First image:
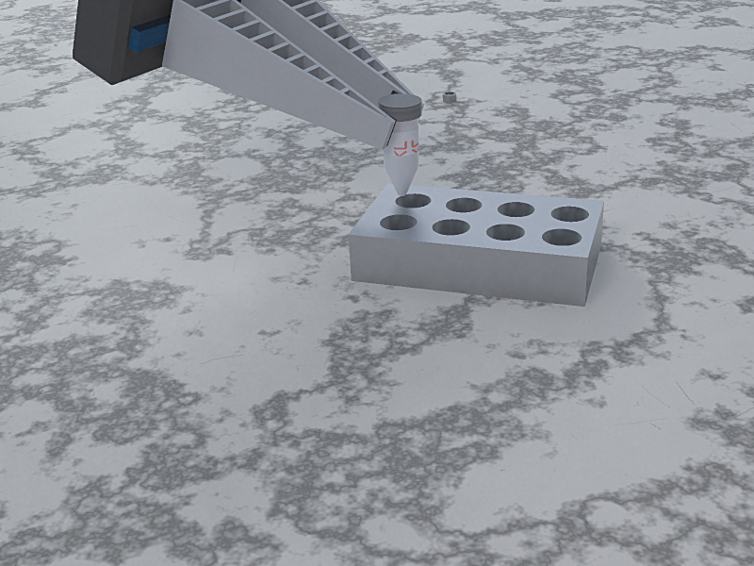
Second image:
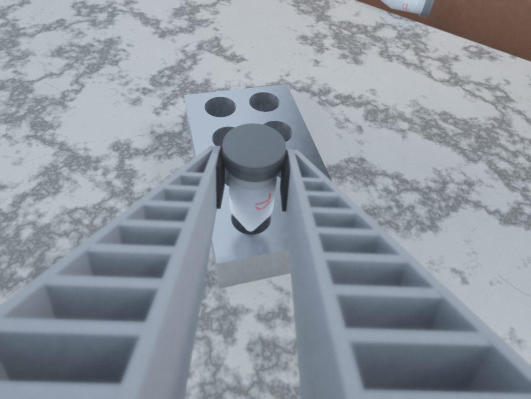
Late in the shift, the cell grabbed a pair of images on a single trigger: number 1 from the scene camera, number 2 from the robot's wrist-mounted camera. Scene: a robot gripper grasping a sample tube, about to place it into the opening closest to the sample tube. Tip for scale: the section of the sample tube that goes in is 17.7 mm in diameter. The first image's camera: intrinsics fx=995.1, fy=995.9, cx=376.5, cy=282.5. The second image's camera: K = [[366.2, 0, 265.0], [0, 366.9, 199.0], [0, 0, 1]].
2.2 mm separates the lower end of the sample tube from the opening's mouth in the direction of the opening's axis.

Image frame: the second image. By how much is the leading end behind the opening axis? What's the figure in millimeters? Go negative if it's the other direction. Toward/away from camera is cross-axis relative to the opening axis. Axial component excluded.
-6.6
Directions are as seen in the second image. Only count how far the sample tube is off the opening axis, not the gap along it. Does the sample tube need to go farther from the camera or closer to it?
Farther from the camera, by 6.6 mm.
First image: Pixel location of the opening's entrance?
(413, 200)
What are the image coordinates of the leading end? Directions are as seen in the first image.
(402, 194)
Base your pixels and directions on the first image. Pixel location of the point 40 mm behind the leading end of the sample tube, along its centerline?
(400, 119)
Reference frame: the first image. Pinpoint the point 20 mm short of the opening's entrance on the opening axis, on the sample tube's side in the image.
(411, 164)
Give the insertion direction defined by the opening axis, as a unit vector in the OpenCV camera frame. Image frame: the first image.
[0.05, 0.88, 0.47]
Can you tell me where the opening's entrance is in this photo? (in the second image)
(251, 217)
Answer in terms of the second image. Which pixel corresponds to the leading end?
(250, 227)
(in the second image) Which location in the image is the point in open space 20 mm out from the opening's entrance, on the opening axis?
(252, 190)
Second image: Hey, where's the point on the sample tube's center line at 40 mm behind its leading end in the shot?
(253, 164)
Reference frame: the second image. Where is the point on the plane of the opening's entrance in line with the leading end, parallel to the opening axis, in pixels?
(250, 229)
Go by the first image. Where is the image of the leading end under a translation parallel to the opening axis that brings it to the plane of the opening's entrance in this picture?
(402, 198)
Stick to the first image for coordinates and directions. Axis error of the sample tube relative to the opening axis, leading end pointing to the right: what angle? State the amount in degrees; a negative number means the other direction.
-1
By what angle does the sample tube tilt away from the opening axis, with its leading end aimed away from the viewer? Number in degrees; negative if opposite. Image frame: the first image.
0
